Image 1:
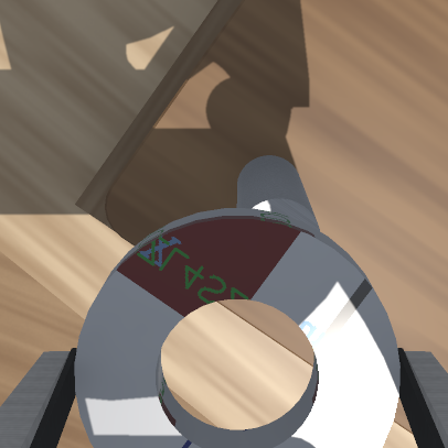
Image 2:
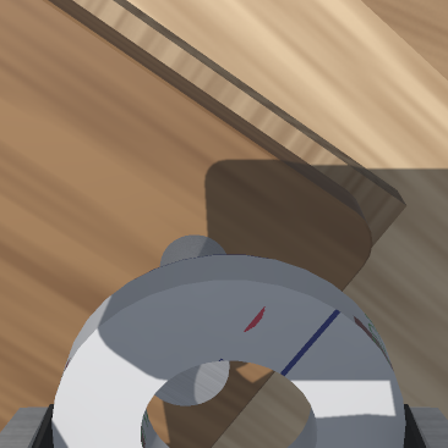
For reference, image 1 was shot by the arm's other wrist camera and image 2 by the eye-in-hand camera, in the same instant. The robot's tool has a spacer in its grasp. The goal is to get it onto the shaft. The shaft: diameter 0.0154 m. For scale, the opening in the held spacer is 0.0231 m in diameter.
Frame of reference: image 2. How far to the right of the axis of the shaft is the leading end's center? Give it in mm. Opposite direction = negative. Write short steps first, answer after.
Leading end at [228, 401], shaft at [184, 367]
Gap along the axis ≈ 24.9 mm
Pushed straight on, it lands at [228, 313]
Its miss has a component of 40.9 px right
Scale that way ≈ 5.84 px/mm
Offset = 40.9 / 5.84 = 7.0 mm
So: 7.0

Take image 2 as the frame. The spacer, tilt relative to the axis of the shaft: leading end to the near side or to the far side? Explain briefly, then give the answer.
If it were straight, the spacer would be seen about 35° from end-on
It's seen about 37° from end-on
Its tail end leans 37 - 35 = 2° to the far side, so its leading end points to the near side
So: near side

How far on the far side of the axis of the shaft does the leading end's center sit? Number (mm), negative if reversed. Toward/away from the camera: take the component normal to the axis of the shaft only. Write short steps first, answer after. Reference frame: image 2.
Image 2: leading end at [228, 401], shaft at [184, 367]
Image 1: leading end at [237, 357], shaft at [278, 239]
Let g be the gap along the axis, d the offset away from image 2's camera, and s the offset to the right in image 2
s ≈ 7.0 mm
In image 2 it looks 4.0 mm out along the axis: 0.54 g + 0.84 d - 0.04 s = 4.0
In image 1 it looks 16.1 mm out along the axis: 0.31 g - 0.92 d - 0.23 s = 16.1
Solving: g = 24.8 mm, d = -10.9 mm
So: -10.9

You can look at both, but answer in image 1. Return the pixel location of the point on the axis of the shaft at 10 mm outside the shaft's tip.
[282, 257]

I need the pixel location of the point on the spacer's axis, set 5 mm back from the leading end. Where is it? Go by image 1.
[237, 371]

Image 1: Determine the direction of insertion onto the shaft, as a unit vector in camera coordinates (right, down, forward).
[0.00, -0.14, 0.99]

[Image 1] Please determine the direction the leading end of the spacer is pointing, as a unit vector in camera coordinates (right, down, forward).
[0.01, -0.09, 1.00]

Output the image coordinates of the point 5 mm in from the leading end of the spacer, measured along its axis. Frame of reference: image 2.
[228, 425]

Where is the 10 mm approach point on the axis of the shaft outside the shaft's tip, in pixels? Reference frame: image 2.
[181, 402]

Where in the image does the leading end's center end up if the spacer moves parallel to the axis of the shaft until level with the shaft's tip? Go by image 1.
[237, 293]

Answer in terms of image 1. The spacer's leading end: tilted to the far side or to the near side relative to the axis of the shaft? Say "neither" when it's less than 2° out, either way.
far side

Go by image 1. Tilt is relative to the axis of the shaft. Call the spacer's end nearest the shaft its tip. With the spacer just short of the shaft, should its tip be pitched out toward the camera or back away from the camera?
Out toward the camera
